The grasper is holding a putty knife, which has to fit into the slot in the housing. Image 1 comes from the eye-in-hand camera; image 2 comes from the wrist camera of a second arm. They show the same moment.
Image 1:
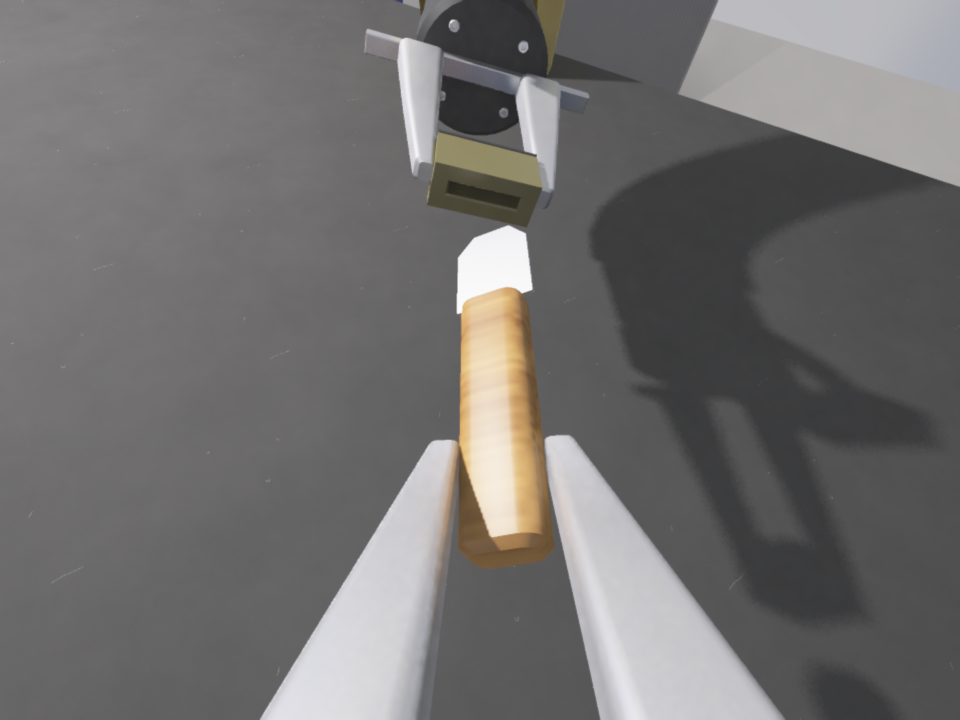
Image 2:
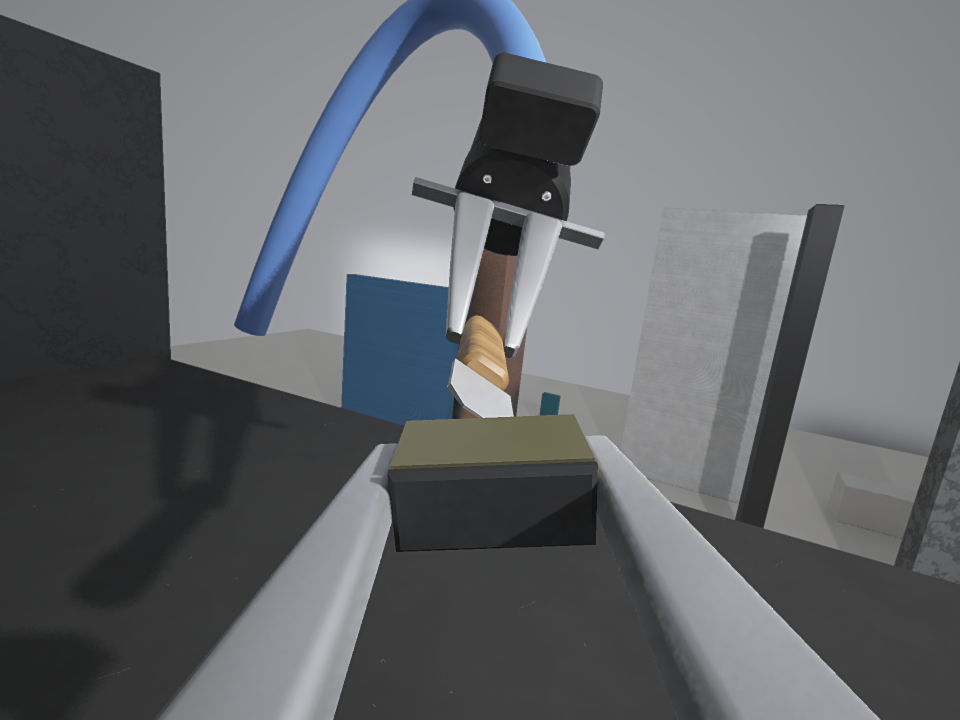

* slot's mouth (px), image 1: (483, 196)
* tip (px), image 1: (491, 233)
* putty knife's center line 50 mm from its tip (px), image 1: (496, 346)
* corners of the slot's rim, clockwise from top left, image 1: (449, 182), (520, 198), (516, 210), (446, 194)
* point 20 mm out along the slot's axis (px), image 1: (485, 230)
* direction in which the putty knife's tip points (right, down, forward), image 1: [-0.01, -0.77, 0.64]
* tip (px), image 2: (481, 418)
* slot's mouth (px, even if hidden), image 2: (491, 451)
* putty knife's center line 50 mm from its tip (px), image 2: (481, 365)
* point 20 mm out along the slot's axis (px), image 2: (490, 417)
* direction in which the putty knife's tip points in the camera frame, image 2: [0.00, 0.28, -0.96]
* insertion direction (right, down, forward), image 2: [0.00, 0.28, -0.96]
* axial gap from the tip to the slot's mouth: 20.4 mm
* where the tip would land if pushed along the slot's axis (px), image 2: (481, 452)
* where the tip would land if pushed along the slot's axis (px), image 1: (489, 198)

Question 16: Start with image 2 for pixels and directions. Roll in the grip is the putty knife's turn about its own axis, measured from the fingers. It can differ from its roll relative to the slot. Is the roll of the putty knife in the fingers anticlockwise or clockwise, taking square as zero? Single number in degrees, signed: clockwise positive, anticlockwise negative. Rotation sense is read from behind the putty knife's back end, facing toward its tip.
-20

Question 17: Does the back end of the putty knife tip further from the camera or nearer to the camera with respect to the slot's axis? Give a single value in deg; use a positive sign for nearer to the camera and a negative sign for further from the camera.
0

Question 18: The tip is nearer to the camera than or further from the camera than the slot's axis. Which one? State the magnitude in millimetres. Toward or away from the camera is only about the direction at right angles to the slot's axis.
further, 0.3 mm

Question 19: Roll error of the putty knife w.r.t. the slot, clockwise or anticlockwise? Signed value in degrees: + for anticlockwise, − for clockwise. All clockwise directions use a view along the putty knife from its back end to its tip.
+38

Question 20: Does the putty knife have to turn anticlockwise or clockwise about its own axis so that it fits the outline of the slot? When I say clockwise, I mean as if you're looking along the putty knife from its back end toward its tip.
clockwise
